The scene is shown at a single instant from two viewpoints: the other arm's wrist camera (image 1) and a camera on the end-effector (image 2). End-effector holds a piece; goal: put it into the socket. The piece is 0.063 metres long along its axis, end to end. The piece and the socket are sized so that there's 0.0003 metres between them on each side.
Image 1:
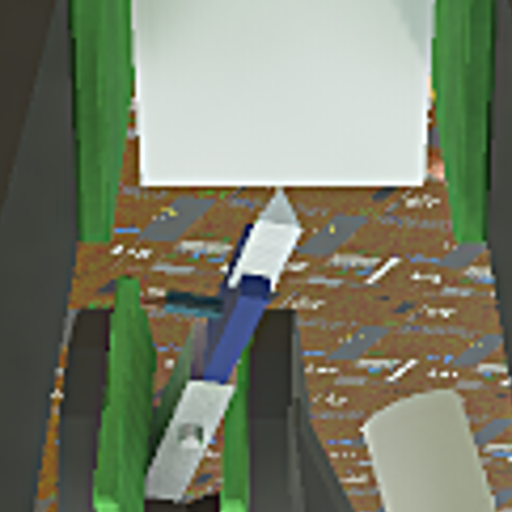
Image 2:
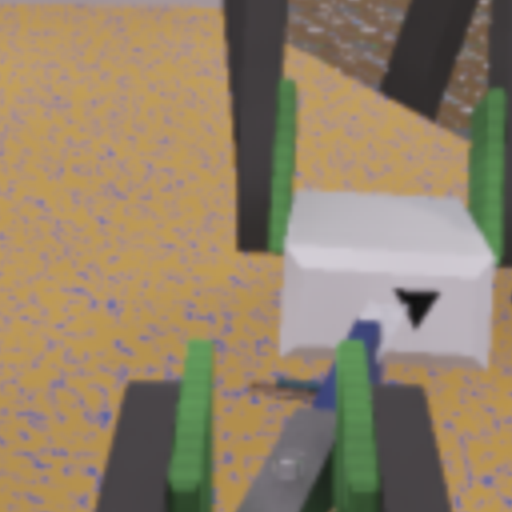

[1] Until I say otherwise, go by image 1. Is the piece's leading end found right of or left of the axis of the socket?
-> Left

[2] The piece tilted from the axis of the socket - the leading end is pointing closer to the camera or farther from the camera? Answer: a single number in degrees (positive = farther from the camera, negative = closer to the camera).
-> -11

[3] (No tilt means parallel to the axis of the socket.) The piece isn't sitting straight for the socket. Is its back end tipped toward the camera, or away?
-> Away

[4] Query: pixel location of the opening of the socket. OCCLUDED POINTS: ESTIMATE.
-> [320, 149]

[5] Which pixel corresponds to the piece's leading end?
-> [280, 211]

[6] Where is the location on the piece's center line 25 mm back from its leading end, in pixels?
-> [226, 328]

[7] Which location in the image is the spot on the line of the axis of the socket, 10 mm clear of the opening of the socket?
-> [319, 221]

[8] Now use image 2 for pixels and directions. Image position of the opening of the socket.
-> [416, 304]

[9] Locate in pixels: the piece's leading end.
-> [388, 314]

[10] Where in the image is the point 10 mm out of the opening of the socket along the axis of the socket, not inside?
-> [422, 323]

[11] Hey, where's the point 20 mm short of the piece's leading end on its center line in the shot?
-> [348, 391]

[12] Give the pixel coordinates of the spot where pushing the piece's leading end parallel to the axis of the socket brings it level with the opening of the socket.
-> [385, 299]

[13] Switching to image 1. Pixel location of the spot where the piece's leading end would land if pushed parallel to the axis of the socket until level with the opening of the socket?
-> [279, 152]
